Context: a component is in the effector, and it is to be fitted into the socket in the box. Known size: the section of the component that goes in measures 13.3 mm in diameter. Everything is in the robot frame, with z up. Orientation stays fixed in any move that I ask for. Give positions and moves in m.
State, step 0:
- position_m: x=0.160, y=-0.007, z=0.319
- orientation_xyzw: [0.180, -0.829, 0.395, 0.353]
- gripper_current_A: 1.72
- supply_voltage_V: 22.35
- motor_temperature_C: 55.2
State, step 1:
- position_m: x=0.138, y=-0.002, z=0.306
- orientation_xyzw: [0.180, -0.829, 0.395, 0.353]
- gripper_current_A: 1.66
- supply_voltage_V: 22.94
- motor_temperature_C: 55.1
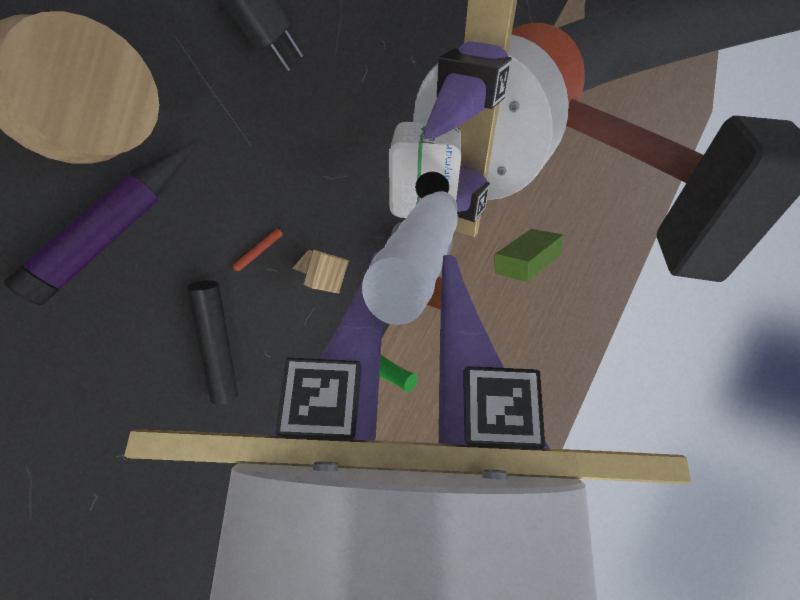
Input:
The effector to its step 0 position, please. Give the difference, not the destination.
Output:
x=0.022, y=-0.005, z=0.013
